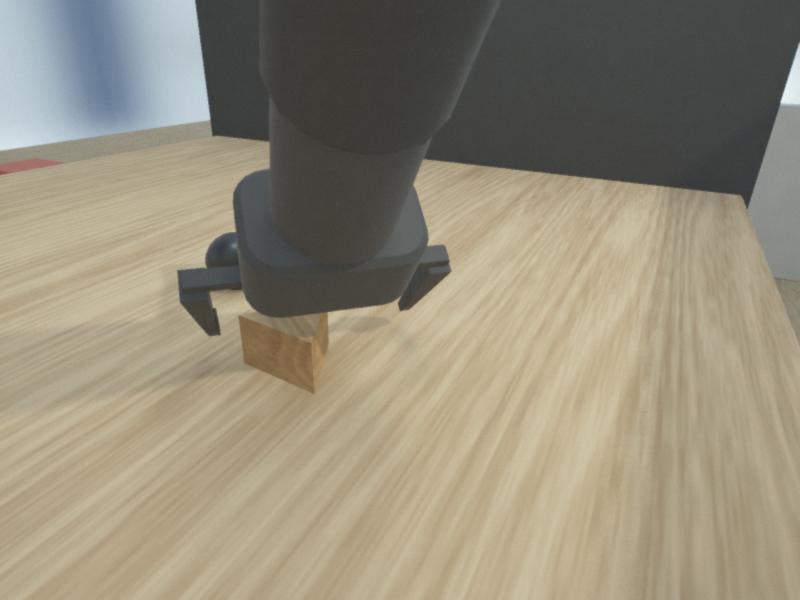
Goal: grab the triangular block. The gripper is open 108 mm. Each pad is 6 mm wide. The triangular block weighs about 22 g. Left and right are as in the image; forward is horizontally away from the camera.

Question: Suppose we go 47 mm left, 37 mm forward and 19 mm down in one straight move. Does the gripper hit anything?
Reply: Yes
